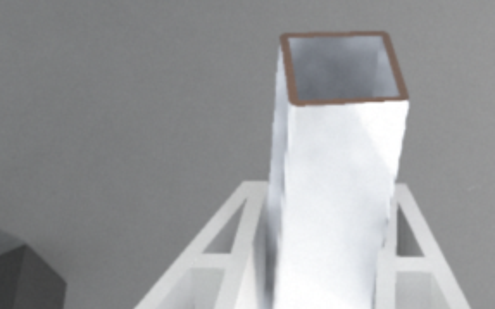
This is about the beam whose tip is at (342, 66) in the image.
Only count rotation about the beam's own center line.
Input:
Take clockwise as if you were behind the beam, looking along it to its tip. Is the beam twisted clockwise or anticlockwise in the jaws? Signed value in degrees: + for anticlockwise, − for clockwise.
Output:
-13

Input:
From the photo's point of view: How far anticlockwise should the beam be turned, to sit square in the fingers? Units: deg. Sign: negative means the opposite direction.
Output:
-13

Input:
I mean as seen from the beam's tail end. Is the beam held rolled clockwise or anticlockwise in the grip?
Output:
Clockwise

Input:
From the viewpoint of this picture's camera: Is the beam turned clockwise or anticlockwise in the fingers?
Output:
Anticlockwise
